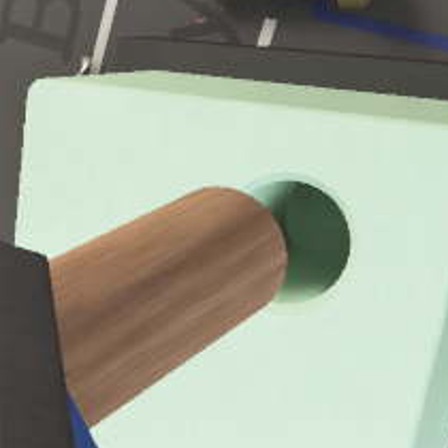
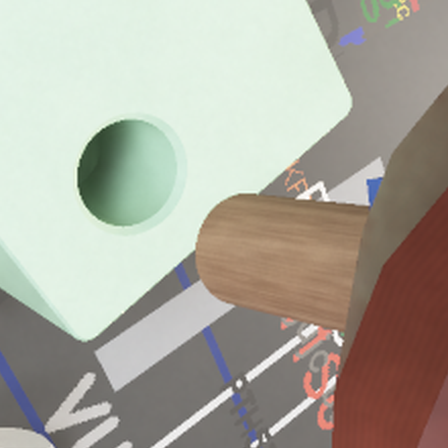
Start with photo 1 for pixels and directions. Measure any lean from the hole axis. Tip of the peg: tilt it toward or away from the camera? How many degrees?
Away, 8°
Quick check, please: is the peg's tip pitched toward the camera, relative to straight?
Yes
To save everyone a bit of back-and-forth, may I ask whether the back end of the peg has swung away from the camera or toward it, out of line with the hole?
Away
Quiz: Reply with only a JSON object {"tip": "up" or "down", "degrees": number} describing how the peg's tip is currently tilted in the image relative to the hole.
{"tip": "up", "degrees": 3}
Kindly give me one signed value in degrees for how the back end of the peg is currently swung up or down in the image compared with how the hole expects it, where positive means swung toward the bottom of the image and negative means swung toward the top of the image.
+3°
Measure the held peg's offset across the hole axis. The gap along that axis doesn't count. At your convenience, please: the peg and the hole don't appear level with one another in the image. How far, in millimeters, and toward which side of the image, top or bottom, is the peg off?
Toward the top, 3.3 mm
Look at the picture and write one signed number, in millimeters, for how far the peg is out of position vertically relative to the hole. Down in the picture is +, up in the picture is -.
-3.3 mm
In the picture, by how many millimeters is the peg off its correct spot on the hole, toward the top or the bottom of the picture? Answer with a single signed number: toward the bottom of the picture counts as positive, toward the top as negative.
-3.3 mm
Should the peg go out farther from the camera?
Yes
